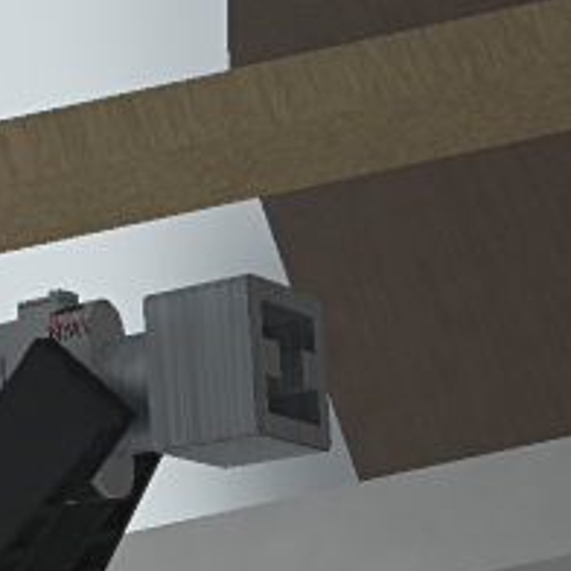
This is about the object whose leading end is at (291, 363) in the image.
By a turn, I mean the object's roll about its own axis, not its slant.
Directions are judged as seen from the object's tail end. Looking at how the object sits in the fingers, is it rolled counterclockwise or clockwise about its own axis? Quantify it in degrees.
Counterclockwise, 11 degrees
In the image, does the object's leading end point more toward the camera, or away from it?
Toward
